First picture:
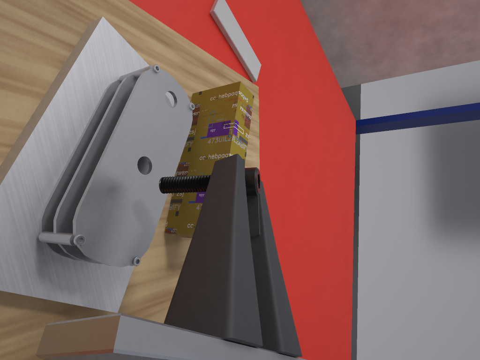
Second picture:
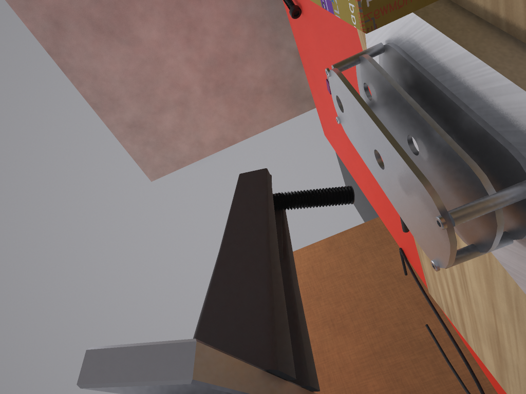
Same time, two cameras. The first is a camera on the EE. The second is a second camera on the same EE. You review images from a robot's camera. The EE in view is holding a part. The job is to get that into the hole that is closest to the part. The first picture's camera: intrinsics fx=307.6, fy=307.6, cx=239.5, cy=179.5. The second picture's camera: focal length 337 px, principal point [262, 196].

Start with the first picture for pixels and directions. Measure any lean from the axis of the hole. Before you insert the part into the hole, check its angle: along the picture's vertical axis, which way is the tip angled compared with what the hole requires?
Up
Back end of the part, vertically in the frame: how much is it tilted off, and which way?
2°, down
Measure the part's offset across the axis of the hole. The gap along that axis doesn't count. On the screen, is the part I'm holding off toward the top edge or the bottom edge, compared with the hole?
bottom
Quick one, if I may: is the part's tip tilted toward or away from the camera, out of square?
Toward
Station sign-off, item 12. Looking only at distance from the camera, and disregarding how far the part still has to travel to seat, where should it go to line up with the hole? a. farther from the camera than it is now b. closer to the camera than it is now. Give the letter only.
a
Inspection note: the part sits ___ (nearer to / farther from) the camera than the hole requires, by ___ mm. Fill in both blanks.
Nearer to, 6 mm
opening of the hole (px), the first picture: [144, 165]
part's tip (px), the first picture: [162, 185]
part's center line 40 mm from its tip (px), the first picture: [246, 181]
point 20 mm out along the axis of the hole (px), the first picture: [173, 162]
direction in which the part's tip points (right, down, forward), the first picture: [-0.97, 0.04, 0.22]
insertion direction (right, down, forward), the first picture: [-0.85, 0.05, 0.53]
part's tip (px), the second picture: [352, 194]
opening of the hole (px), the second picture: [379, 159]
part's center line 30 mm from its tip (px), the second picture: [279, 201]
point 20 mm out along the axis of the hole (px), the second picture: [335, 178]
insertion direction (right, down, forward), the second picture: [0.91, -0.39, -0.10]
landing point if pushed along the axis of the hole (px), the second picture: [392, 177]
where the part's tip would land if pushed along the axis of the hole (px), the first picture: [137, 186]
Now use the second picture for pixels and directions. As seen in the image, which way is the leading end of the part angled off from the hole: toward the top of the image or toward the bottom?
bottom
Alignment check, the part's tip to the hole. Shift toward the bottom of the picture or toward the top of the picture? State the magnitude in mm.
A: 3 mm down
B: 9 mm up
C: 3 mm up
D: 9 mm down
B
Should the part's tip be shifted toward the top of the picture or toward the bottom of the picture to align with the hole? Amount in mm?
up, 9 mm
